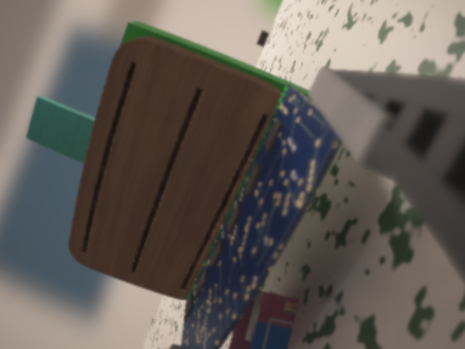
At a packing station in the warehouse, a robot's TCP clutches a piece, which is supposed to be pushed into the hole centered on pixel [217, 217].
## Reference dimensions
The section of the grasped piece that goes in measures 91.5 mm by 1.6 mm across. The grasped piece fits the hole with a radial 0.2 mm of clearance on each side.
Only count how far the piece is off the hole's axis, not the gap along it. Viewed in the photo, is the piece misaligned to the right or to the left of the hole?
Right
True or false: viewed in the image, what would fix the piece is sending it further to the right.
False
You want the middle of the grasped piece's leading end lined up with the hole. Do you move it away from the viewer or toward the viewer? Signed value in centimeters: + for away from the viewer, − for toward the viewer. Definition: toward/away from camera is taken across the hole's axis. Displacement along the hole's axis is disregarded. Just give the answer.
1.43
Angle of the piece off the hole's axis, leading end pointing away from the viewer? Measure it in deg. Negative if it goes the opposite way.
3.4
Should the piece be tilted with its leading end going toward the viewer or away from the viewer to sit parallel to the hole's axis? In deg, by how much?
Toward, 3.4°
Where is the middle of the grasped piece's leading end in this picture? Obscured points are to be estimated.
[231, 209]
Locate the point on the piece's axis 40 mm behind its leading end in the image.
[236, 290]
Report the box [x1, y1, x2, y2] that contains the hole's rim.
[182, 119, 266, 287]
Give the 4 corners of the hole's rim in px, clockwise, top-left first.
[261, 119], [266, 121], [185, 287], [182, 286]
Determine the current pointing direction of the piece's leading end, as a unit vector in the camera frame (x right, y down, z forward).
[-0.03, -0.28, 0.96]
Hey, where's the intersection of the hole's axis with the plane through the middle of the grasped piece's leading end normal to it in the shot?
[216, 242]
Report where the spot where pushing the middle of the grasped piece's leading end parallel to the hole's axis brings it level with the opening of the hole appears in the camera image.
[231, 186]
